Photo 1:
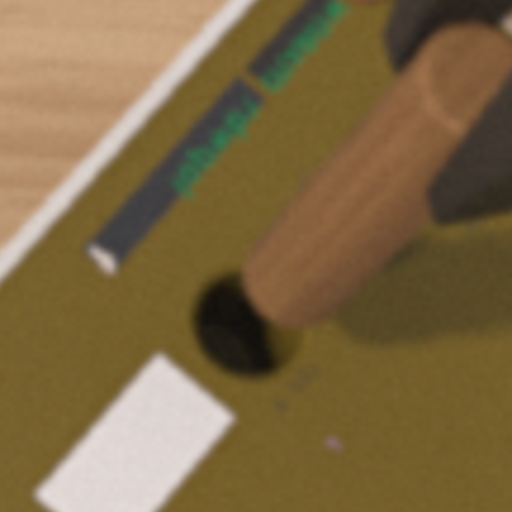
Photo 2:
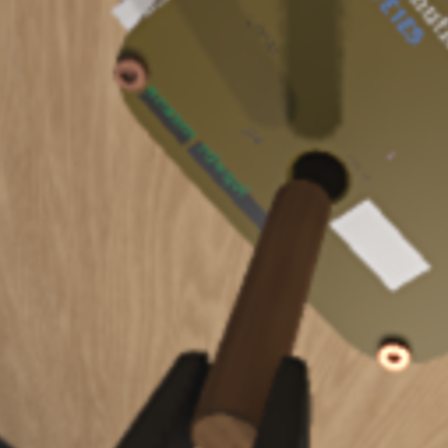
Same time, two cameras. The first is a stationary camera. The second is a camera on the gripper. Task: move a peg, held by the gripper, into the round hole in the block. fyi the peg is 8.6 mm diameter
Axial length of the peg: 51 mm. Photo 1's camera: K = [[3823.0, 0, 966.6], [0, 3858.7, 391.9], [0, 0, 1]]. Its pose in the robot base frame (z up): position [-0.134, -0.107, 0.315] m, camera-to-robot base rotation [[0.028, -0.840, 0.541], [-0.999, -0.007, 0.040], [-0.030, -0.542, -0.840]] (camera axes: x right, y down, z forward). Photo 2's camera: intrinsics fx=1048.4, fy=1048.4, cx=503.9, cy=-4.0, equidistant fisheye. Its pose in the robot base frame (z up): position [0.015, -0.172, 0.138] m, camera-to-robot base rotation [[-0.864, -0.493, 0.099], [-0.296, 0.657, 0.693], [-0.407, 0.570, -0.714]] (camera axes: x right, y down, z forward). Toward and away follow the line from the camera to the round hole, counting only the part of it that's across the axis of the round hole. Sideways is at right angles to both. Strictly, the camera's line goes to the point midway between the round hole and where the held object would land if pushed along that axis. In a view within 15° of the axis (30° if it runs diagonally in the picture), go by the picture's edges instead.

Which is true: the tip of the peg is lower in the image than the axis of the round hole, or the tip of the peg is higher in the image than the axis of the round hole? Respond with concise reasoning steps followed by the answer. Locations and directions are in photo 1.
Tip at (294, 278), round hole at (252, 321)
Gap along the axis ≈ 10.0 mm
Pushed straight in, it lands at (265, 311)
Its miss has a component of 11.3 px up in the image
Scale that way ≈ 11.6 px/mm
Offset = 11.3 / 11.6 = 1.0 mm
=> Higher
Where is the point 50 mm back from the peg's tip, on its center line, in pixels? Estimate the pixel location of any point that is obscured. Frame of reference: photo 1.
(476, 82)
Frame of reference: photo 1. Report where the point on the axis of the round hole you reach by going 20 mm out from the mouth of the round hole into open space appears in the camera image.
(312, 253)
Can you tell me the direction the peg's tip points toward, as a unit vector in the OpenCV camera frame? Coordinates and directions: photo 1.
[-0.41, 0.25, 0.88]
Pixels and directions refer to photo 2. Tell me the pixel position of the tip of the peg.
(303, 203)
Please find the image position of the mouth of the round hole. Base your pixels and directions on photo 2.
(318, 178)
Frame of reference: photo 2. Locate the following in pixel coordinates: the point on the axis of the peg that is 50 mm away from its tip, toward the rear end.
(229, 436)
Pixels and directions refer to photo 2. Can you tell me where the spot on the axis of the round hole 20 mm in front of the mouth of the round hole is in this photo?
(296, 248)
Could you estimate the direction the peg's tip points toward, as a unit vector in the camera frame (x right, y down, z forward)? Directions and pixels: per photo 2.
[0.00, -0.33, 0.95]
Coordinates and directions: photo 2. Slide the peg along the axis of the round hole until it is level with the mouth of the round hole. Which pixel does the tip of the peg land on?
(314, 170)
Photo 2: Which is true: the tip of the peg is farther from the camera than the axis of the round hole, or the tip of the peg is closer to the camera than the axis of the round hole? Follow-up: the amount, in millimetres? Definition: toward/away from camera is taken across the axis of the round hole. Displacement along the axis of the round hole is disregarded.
Closer, 1.0 mm
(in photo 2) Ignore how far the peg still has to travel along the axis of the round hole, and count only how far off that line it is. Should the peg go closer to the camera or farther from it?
Farther
